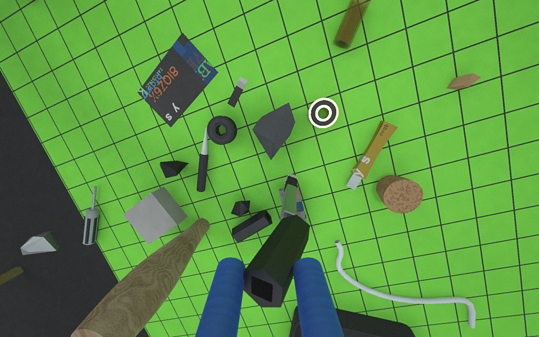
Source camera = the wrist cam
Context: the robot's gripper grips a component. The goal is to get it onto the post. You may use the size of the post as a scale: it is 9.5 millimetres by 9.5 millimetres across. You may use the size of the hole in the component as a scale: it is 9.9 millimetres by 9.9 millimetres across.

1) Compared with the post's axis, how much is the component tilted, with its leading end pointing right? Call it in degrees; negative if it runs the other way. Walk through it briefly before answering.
Leading end at [295, 228]
30 mm back along its center line: [278, 259]
If it were straight, that would be at [295, 261]
The difference has a component of 17.3 px left
At about 2.03 px/mm, that's 17.3 / 2.03 = 8.5 mm
Its tail end leans asin(8.5 / 30) = 16° that way, so its leading end points right
So: 16
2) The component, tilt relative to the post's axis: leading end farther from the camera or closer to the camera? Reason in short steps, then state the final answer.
Leading end at [295, 228]
30 mm back along its center line: [278, 259]
If it were straight, that would be at [295, 261]
The difference has a component of 2.3 px farther from the camera
At about 1.73 px/mm, that's 2.3 / 1.73 = 1.3 mm
Its tail end leans asin(1.3 / 30) = 2° that way, so its leading end points closer to the camera
So: Closer
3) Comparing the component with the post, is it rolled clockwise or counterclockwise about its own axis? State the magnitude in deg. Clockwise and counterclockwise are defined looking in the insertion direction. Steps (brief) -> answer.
Across its leading end, its midline runs from [282, 224] to [309, 232]
Matched to the post, that would run from [283, 221] to [308, 235]
So it's rolled about 16° counterclockwise
So: Counterclockwise, 16 degrees
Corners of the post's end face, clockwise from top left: [284, 211], [295, 215], [291, 225], [280, 221]
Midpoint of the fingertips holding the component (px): [269, 269]
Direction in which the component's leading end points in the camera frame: [0.41, -0.26, 0.88]
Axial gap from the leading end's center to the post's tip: 10.4 mm
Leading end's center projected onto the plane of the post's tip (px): [295, 220]
